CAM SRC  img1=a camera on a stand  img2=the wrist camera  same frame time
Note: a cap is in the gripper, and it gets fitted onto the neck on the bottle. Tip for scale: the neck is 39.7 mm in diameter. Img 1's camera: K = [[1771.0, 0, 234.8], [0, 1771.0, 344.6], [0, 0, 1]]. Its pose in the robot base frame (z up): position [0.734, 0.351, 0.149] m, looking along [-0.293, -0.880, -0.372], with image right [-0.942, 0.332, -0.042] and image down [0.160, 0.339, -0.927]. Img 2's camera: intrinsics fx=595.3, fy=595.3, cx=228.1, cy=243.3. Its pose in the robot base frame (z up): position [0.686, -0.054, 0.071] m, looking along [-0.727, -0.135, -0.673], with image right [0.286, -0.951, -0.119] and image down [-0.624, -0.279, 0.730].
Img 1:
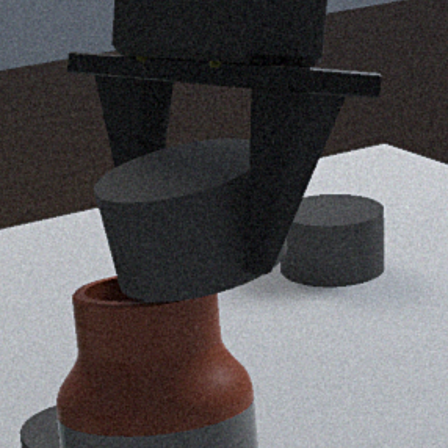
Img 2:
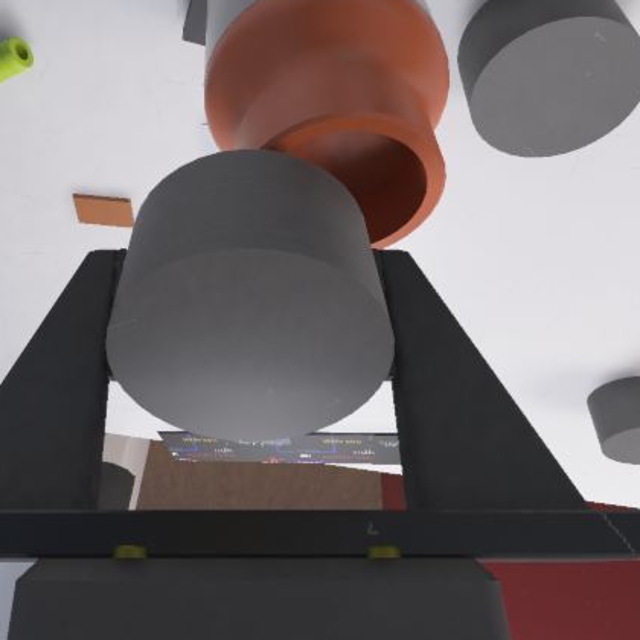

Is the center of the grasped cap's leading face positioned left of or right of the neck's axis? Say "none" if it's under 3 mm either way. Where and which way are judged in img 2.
Left
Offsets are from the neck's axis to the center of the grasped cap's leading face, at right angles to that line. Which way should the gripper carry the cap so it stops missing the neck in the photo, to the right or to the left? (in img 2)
It should carry it to the right.
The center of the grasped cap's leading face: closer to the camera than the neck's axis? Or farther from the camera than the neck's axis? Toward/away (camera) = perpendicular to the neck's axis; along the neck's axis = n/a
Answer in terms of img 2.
Farther
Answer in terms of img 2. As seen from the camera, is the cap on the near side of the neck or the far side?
far
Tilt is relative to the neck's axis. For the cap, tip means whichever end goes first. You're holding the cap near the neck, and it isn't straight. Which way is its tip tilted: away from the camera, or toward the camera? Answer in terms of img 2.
away
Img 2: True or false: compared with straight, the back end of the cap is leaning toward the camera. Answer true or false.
true
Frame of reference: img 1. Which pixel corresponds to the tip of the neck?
(143, 286)
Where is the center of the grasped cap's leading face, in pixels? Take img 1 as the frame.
(203, 266)
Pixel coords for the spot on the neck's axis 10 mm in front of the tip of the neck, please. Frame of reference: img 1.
(140, 251)
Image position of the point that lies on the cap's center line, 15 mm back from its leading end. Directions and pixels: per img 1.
(190, 214)
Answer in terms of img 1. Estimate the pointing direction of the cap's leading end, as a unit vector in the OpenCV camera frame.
[0.22, 0.90, 0.38]
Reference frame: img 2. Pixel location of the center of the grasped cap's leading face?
(249, 250)
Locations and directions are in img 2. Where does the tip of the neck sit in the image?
(340, 197)
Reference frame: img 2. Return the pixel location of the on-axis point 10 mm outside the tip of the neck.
(347, 236)
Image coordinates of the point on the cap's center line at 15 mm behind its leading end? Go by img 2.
(248, 304)
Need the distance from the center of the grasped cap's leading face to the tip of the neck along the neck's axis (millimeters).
6.5
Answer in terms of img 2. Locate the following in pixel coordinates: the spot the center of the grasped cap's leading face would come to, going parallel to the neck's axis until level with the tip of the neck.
(248, 226)
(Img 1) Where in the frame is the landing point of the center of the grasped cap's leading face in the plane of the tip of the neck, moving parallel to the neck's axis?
(205, 290)
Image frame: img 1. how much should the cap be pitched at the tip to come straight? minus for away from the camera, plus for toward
+7.2°
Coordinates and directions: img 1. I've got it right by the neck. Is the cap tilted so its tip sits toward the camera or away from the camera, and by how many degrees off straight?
Tip away from the camera, 7.2°
